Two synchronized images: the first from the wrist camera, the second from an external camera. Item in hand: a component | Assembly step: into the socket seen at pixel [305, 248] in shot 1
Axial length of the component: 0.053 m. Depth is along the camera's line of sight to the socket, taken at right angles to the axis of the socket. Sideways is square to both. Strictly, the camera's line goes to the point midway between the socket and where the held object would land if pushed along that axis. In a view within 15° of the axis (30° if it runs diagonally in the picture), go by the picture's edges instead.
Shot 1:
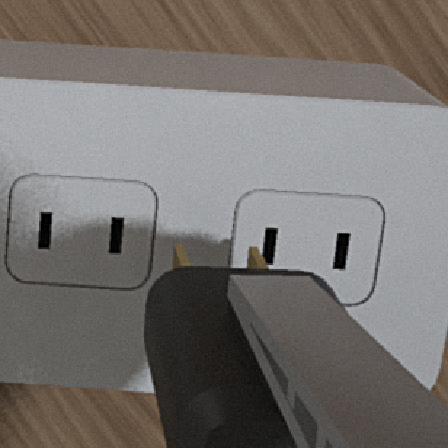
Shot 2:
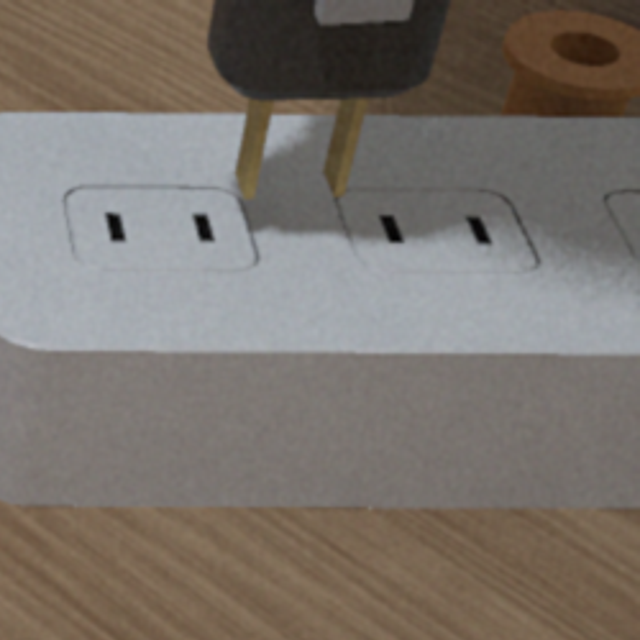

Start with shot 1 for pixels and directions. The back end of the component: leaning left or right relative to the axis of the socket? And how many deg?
Right, 1 deg

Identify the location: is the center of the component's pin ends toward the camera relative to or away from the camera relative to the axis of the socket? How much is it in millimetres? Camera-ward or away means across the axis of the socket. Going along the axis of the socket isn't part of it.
Toward, 8.3 mm

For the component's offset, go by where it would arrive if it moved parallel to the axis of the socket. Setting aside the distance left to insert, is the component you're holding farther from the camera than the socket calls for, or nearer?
Nearer

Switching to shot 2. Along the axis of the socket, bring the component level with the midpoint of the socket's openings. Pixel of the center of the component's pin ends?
[278, 226]

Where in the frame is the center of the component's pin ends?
[288, 187]

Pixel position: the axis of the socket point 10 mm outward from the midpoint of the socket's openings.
[170, 167]

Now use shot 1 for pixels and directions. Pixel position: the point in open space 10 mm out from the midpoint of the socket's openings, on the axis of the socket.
[321, 275]

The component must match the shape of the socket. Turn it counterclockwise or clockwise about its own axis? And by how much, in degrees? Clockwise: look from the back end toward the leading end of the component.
Clockwise, 2 deg

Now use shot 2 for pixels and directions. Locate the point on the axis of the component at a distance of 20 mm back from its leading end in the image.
[317, 57]

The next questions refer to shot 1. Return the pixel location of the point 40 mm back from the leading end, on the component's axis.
[272, 402]

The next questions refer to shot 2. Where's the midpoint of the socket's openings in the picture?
[159, 227]

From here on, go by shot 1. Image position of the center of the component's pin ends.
[213, 261]

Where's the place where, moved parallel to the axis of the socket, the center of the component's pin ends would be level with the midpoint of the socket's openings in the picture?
[207, 244]

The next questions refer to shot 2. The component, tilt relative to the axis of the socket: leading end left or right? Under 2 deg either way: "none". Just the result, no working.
none
